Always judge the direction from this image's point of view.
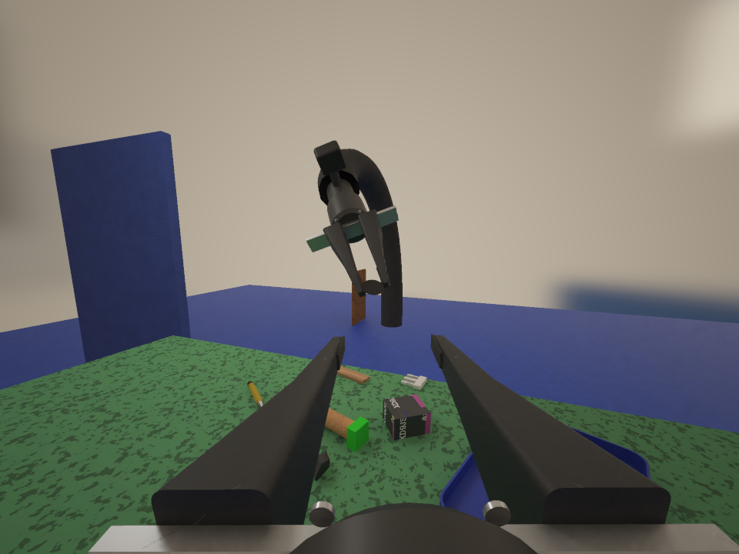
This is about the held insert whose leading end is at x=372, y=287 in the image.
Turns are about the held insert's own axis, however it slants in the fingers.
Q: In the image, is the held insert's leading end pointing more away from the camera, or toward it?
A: toward
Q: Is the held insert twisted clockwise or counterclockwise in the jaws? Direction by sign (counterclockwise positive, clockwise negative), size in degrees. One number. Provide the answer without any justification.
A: -27.3
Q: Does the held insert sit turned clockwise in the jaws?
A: yes
